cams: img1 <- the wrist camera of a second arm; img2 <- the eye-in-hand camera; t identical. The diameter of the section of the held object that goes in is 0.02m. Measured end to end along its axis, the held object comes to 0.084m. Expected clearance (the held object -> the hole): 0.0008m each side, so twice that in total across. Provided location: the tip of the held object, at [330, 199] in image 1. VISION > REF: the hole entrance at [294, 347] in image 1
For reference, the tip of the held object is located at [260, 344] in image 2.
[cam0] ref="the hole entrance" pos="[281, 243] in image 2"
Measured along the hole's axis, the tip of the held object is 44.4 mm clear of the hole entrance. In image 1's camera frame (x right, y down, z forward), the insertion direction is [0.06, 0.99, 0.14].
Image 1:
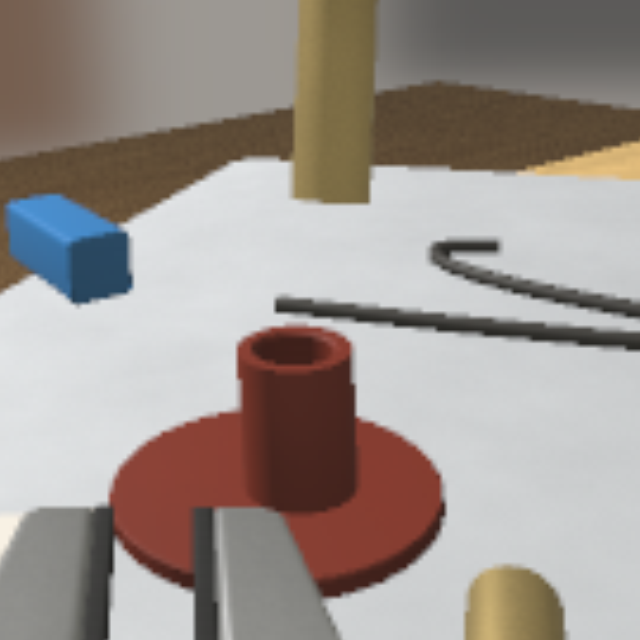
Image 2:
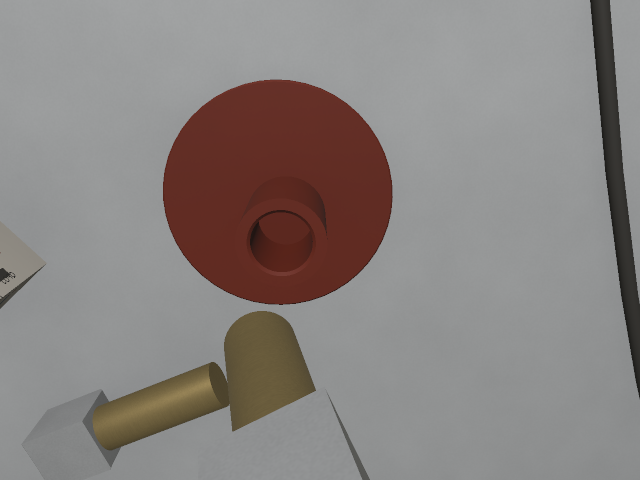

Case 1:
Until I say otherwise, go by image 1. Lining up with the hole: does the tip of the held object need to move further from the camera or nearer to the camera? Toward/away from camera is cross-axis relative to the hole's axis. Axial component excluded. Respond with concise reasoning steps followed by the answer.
Image 1: tip at [330, 199], hole at [294, 347]
Image 2: tip at [260, 344], hole at [281, 243]
Let g be the gap along the axis, d the offset away from image 1's camera, and s the offset to the right in image 1
s ≈ 11.1 mm
In image 1 it looks 36.3 mm out along the axis: 0.92 g + 0.39 d - 0.01 s = 36.3
In image 2 it looks 28.6 mm out along the axis: 0.3 g - 0.65 d + 0.7 s = 28.6
Solving: g = 44.5 mm, d = -11.5 mm
Answer: Further

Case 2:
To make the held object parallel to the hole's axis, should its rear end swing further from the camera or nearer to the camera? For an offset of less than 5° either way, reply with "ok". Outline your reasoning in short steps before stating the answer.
If it were straight, the held object would be seen about 75° from end-on
It's seen about 84° from end-on
Its rear end leans 84 - 75 = 9° further from the camera, so its tip points nearer to the camera
Answer: Nearer

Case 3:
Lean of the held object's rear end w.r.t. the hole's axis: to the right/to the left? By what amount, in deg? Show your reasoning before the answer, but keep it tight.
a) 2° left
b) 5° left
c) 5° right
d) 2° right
Tip at [330, 199]
30 mm back along its center line: [335, 81]
If it were straight, that would be at [325, 83]
The difference has a component of 10.0 px to the right
At about 3.98 px/mm, that's 10.0 / 3.98 = 2.5 mm
Its rear end leans asin(2.5 / 30) = 5° that way, so its tip points to the left
Answer: c
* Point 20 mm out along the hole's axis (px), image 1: [291, 276]
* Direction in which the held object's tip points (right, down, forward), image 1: [-0.04, 1.00, -0.02]
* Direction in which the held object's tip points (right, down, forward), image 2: [-0.19, -0.27, 0.94]
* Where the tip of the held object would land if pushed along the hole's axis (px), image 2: [271, 286]
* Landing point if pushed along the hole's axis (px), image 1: [337, 364]
